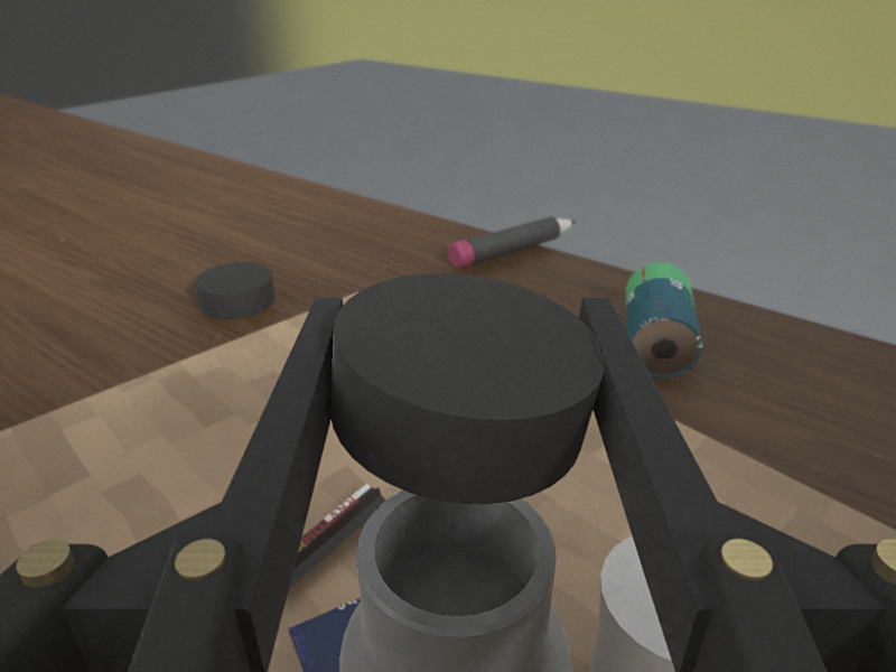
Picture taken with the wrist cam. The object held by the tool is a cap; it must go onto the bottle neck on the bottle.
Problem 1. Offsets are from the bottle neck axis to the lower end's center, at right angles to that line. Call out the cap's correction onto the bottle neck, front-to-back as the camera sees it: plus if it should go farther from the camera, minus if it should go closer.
-4.4 mm

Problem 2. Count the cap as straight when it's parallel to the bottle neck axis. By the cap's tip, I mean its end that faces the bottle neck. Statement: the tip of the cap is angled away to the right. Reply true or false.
false

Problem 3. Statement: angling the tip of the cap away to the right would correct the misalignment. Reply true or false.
true
